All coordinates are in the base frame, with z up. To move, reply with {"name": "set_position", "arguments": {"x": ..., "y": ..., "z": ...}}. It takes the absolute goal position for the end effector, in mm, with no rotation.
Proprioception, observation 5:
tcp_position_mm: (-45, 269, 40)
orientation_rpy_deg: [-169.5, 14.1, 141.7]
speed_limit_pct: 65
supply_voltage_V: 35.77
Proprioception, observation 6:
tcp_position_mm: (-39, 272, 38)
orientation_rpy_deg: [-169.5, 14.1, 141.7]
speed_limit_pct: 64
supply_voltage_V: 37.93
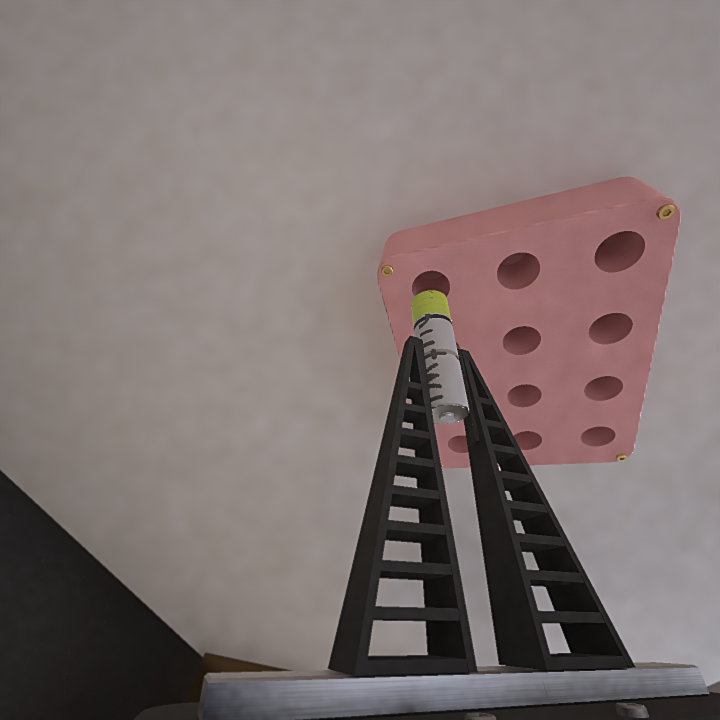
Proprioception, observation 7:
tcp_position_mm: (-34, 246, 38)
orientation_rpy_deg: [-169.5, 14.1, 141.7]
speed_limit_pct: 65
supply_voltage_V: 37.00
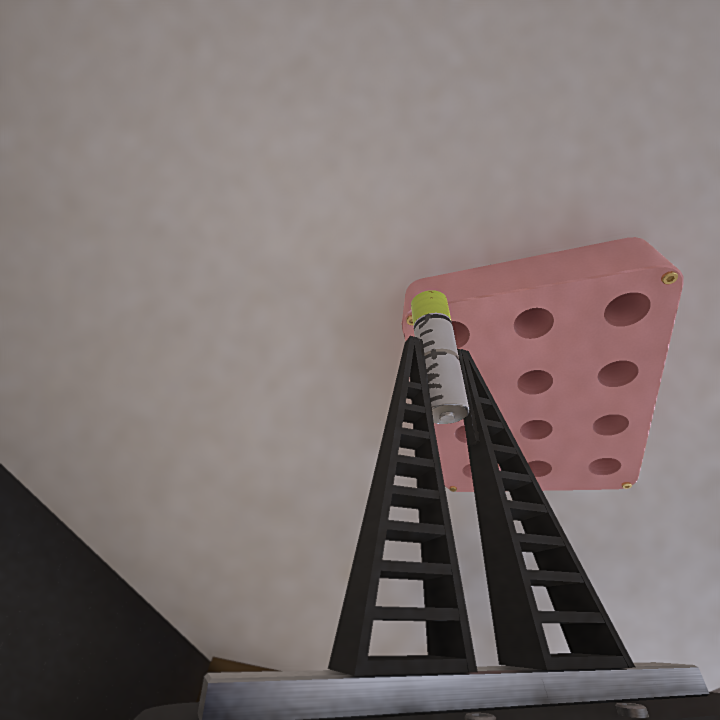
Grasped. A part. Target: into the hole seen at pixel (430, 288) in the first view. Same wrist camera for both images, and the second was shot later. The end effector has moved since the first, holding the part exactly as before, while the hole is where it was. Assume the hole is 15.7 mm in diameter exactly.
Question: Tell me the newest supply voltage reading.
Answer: 37.00 V
